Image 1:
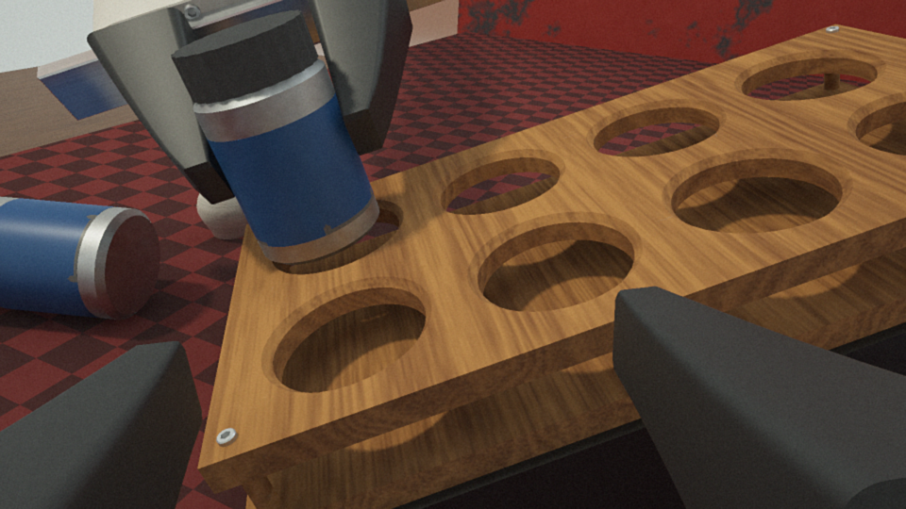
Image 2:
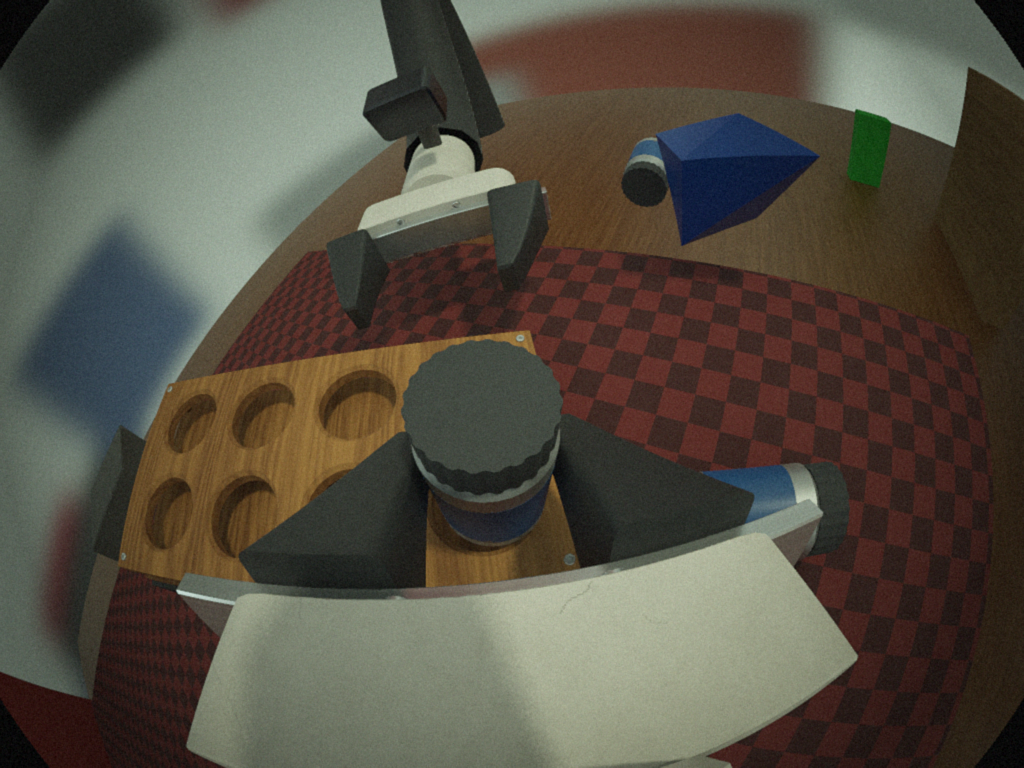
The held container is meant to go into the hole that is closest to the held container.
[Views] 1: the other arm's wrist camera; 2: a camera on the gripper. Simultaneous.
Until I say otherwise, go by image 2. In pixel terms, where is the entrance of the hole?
(482, 500)
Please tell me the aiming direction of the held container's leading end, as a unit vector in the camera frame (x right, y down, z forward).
[0.00, 0.61, 0.80]
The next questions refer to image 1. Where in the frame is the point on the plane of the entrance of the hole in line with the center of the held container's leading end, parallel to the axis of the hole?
(325, 238)
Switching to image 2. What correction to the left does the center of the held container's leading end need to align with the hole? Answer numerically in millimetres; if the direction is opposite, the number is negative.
3.9
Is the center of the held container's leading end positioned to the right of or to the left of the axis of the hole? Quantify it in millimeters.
Right, 3.9 mm
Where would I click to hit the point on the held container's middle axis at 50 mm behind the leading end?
(484, 425)
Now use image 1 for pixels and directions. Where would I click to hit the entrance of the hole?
(337, 234)
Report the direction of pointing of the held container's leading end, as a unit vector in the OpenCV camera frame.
[0.27, 0.83, 0.48]
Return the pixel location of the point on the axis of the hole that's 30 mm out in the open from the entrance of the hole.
(300, 144)
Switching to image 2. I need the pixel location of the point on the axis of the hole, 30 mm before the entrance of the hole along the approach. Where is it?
(475, 465)
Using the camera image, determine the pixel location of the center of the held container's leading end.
(492, 497)
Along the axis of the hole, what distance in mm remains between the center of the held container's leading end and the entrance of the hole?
1.6 mm
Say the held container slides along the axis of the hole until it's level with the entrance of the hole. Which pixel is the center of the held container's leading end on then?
(493, 499)
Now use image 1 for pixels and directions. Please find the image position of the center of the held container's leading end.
(323, 233)
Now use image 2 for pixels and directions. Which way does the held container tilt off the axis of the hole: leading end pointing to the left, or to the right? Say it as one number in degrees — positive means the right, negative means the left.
0
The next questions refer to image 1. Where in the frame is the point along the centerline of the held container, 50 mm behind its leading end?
(255, 74)
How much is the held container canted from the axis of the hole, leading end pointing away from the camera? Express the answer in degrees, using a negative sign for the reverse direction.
0
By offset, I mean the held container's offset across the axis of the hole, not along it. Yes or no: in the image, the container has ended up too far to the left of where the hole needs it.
Yes
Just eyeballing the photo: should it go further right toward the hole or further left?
It should go further right.
